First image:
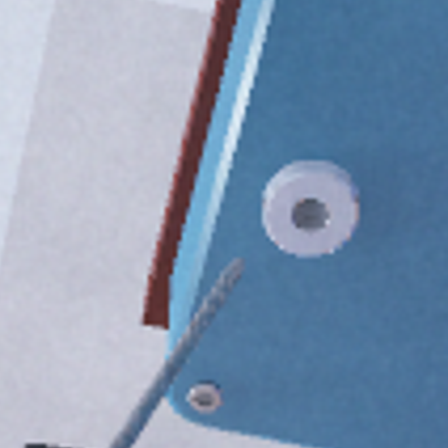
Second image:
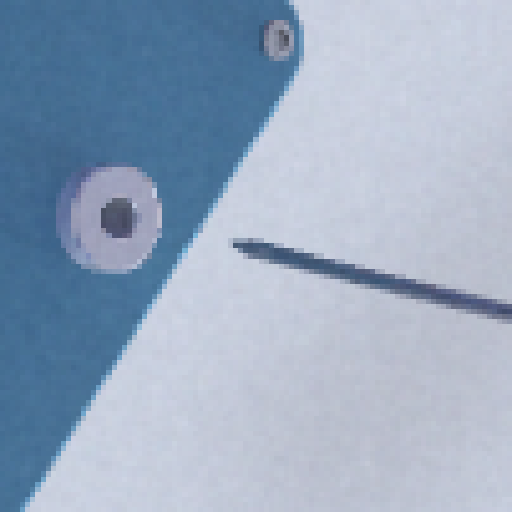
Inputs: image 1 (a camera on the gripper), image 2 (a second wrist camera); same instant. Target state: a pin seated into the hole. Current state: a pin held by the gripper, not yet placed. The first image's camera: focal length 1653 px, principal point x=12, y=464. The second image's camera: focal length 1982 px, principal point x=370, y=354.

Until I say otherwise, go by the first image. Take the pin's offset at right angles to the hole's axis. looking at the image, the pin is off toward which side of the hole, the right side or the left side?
the left side

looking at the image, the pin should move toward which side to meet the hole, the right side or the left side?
the right side

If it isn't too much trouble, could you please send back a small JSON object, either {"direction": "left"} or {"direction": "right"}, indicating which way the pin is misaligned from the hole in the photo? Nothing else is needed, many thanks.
{"direction": "left"}

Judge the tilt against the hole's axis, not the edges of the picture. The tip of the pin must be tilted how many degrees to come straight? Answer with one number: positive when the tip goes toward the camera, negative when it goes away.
+5°

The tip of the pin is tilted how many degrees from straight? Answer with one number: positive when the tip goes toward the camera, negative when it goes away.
-5°

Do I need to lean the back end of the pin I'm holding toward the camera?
No.

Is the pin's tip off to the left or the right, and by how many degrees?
The right, 14°

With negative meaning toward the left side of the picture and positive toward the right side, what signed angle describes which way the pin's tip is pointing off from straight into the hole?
+14°

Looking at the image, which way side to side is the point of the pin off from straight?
Right
